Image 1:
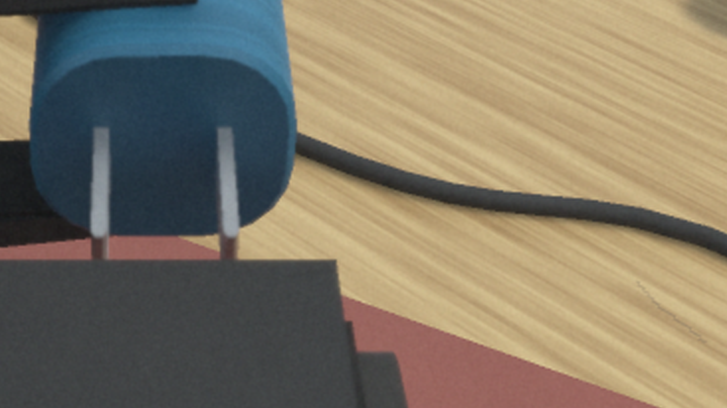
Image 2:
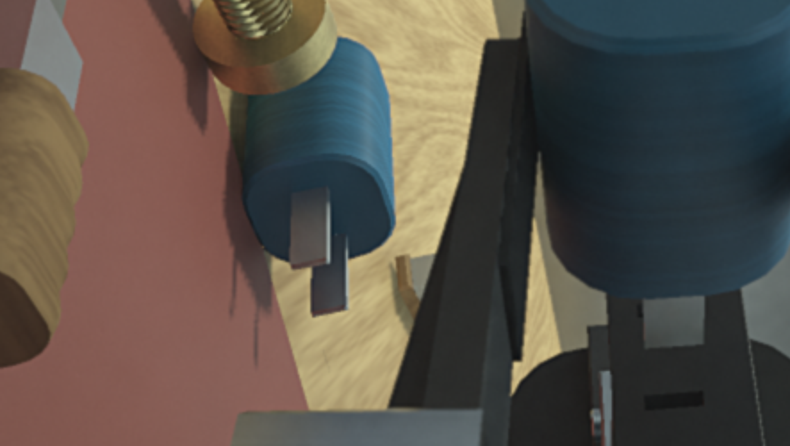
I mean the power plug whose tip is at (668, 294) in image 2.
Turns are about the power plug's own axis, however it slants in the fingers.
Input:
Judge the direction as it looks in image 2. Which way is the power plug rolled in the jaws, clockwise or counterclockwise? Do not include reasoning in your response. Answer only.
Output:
counterclockwise
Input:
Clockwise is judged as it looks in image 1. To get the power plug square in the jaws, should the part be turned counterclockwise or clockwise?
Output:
counterclockwise
